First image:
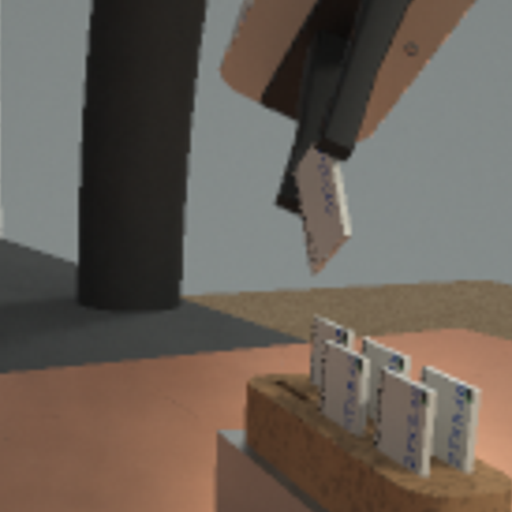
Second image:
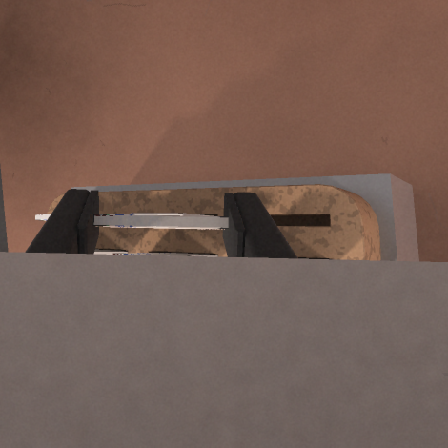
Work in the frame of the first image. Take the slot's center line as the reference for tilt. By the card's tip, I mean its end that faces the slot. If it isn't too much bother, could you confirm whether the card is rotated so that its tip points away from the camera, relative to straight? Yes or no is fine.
No
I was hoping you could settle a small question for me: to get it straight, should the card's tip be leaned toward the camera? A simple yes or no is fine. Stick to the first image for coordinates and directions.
No
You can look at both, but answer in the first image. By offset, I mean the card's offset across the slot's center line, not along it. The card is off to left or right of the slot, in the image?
Right
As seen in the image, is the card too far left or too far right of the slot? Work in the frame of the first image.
Too far right
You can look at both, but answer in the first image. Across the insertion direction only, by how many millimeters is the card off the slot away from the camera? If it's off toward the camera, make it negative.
-12.3 mm
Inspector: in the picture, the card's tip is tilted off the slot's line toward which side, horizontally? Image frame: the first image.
Right
